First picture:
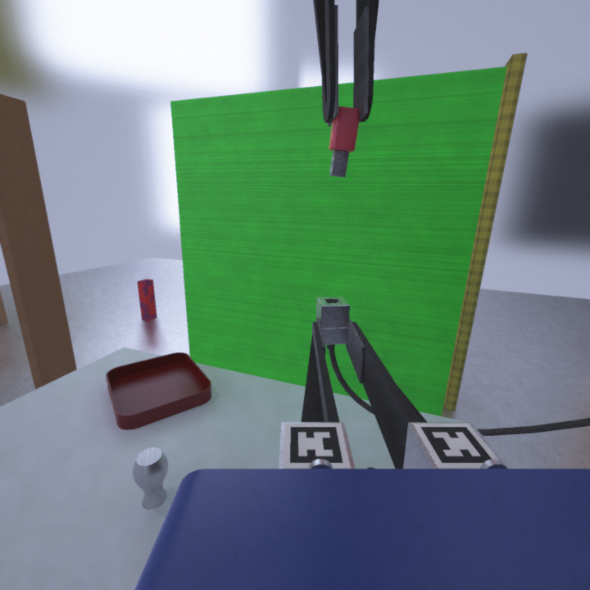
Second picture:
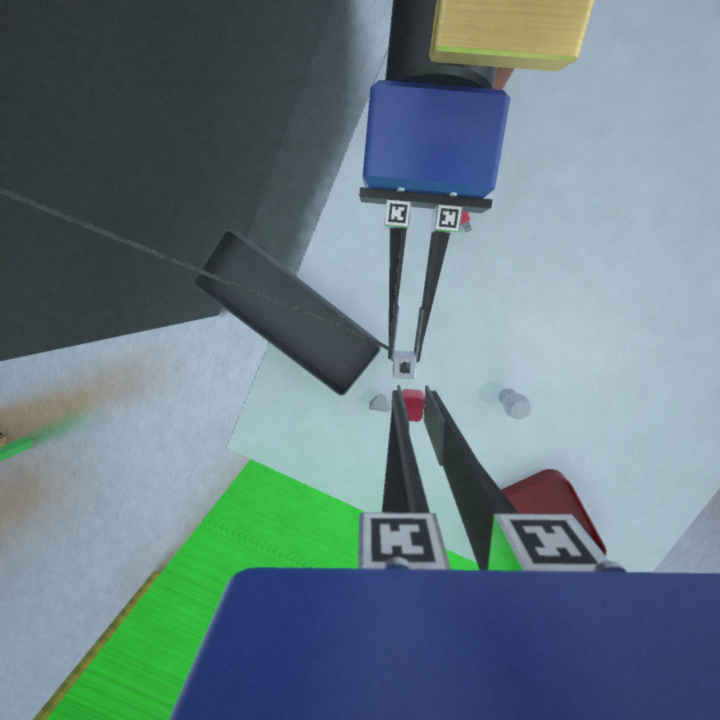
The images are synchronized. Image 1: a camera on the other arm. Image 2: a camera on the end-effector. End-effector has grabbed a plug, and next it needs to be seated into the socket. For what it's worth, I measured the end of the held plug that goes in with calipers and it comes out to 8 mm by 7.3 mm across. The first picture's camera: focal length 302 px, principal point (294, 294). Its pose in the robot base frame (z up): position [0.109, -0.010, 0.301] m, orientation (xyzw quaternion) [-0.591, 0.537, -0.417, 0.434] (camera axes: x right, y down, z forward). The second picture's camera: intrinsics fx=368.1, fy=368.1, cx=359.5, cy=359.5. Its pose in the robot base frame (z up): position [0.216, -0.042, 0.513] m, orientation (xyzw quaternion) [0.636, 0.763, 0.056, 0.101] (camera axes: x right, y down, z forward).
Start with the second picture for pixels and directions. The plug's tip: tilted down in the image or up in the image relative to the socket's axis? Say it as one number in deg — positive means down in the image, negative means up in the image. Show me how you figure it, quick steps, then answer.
Tip at (412, 396)
20 mm back along its center line: (411, 404)
If it were straight, that would be at (415, 409)
The difference has a component of 4.3 px up in the image
At about 1.92 px/mm, that's 4.3 / 1.92 = 2.2 mm
Its back end leans asin(2.2 / 20) = 6° that way, so its tip points down in the image
=> 6

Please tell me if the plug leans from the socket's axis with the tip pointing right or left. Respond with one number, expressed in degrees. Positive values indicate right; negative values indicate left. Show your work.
Tip at (412, 396)
20 mm back along its center line: (411, 404)
If it were straight, that would be at (415, 409)
The difference has a component of 3.8 px left
At about 2.03 px/mm, that's 3.8 / 2.03 = 1.9 mm
Its back end leans asin(1.9 / 20) = 5° that way, so its tip points right
=> 5
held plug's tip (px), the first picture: (337, 176)
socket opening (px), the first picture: (332, 300)
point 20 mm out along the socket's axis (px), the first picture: (333, 266)
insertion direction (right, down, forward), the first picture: [0.00, 0.96, 0.28]
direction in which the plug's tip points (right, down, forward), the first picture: [-0.11, 0.92, 0.37]
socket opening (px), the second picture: (404, 367)
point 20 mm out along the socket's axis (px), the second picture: (406, 374)
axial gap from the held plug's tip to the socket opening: 67.1 mm
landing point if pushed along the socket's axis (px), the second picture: (404, 368)
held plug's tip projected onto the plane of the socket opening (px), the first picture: (332, 300)
